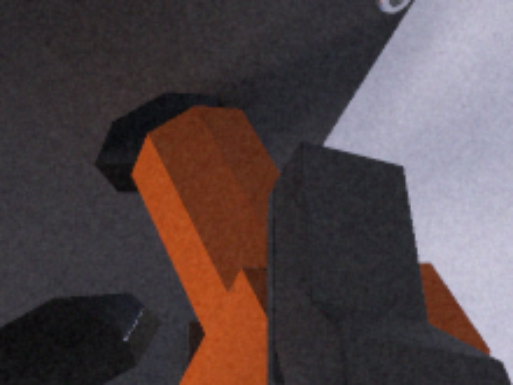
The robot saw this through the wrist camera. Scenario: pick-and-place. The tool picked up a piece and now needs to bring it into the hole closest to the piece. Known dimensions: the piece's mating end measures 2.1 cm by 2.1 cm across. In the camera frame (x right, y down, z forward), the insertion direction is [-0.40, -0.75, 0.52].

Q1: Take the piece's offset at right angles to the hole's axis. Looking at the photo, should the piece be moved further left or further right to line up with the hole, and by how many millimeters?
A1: Further left, 4 mm

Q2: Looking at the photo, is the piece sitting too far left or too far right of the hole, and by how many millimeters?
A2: Too far right, 4 mm

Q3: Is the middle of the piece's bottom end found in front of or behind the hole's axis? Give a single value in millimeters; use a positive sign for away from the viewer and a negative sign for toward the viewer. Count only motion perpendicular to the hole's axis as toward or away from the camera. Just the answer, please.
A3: 4

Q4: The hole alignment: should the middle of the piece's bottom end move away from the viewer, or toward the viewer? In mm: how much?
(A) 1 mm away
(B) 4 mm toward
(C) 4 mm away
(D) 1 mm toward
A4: B

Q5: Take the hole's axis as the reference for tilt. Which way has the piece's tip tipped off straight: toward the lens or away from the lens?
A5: Away from the lens, by 4°.

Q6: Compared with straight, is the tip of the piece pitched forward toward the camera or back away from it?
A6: The tip is pitched back away from the camera.
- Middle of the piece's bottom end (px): [194, 153]
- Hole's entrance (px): [166, 145]
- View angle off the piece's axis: 48 degrees
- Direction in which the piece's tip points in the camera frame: [-0.40, -0.71, 0.59]
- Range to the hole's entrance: 16.0 cm

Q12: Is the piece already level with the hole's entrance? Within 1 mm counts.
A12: Yes
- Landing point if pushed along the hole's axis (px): [192, 149]
